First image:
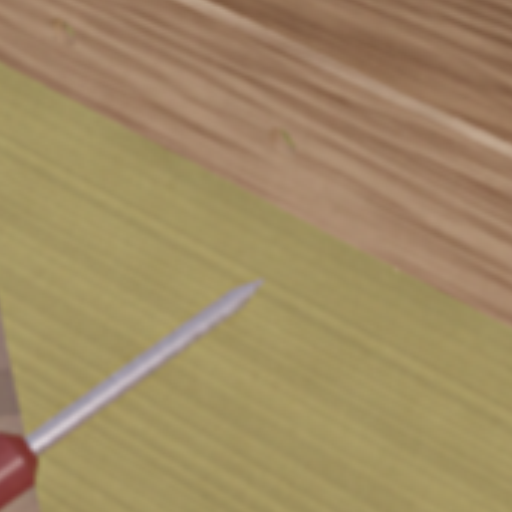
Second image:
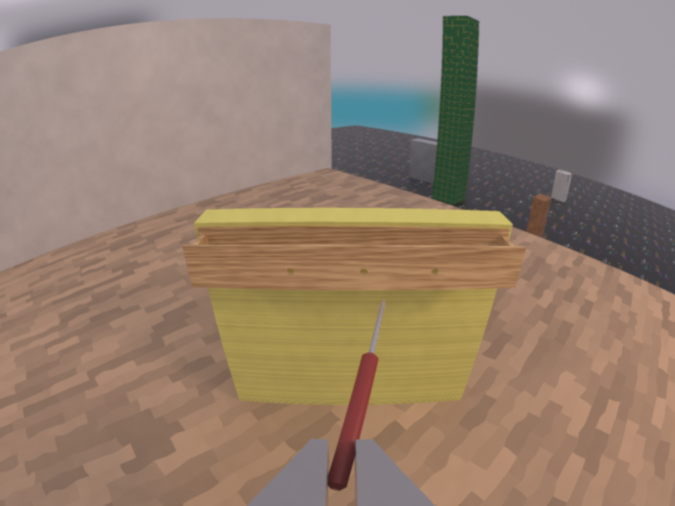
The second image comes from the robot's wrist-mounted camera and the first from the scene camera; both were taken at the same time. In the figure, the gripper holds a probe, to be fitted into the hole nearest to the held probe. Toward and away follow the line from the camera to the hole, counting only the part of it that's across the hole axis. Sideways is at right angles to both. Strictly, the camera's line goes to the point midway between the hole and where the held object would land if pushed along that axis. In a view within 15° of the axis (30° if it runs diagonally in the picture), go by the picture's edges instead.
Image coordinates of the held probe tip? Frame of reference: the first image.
(263, 279)
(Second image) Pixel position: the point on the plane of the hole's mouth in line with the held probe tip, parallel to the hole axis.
(381, 282)
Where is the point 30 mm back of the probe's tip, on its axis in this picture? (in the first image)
(39, 441)
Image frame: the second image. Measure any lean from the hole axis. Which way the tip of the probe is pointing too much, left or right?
It points too much to the right.
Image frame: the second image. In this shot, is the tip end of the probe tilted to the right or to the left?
It's tilted to the right.
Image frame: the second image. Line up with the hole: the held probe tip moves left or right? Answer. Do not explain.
Left
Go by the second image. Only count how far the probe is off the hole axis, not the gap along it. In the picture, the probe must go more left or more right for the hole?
More left
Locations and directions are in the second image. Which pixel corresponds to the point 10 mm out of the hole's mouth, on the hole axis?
(364, 283)
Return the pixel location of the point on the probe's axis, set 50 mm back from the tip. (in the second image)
(360, 394)
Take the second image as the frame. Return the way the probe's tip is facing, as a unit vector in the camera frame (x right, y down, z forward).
[0.25, -0.63, 0.74]
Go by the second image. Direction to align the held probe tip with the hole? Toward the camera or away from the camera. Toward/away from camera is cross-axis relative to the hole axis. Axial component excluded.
Toward
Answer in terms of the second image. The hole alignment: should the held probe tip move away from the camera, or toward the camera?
Toward
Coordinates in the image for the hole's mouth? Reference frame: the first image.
(282, 142)
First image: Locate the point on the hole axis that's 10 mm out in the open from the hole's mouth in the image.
(221, 188)
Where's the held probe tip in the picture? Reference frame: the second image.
(384, 298)
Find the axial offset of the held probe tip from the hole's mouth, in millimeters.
13.8 mm
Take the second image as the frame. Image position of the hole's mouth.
(363, 272)
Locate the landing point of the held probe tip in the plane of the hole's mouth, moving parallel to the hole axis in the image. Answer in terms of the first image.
(346, 212)
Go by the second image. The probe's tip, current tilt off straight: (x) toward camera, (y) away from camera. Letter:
x
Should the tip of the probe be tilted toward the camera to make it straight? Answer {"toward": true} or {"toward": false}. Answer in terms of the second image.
{"toward": false}
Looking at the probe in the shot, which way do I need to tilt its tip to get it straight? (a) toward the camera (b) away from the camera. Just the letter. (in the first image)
b
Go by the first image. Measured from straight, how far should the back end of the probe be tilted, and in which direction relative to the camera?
18°, toward the camera
